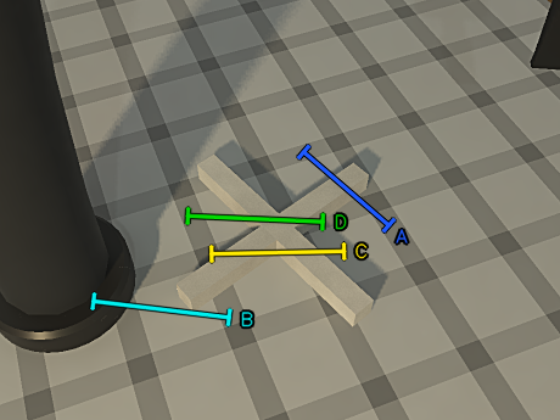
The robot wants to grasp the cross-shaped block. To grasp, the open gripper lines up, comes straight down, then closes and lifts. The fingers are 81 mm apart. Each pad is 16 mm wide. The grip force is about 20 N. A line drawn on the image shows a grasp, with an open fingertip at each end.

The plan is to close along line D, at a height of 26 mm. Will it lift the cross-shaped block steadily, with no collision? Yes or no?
No
